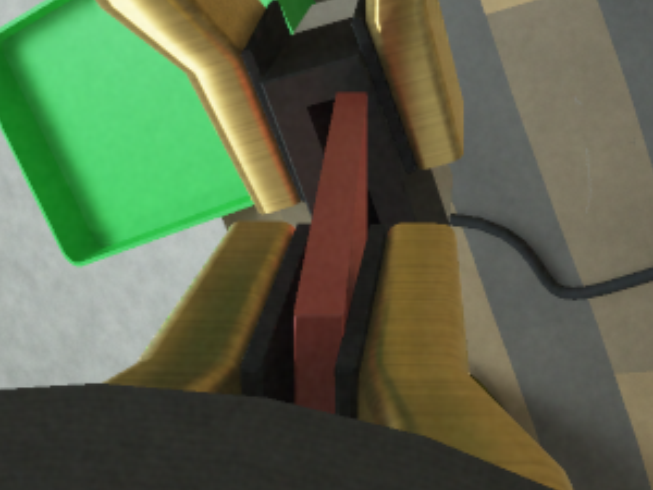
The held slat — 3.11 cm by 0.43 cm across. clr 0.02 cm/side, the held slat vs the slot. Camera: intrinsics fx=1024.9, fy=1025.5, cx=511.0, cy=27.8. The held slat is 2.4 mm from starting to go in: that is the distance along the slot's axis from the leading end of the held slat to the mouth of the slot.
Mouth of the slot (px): [354, 194]
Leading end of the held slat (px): [352, 190]
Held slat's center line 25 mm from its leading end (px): [343, 268]
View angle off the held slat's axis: 23 deg
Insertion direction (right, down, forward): [-0.02, -0.27, 0.96]
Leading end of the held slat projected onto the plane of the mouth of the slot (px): [354, 184]
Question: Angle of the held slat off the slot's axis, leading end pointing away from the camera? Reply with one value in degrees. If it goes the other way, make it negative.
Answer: 3
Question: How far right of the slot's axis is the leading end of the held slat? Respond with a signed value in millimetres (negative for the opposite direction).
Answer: -0.5
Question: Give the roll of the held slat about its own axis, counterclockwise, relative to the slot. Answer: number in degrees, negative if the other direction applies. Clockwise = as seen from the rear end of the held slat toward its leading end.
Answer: -18
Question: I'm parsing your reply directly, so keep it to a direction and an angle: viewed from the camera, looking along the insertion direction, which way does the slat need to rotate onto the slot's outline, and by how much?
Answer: counterclockwise 18°
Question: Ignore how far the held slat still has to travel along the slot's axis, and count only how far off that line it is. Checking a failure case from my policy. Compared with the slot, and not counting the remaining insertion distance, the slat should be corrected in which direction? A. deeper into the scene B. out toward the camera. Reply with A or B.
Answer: A
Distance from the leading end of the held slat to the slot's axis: 1.8 mm
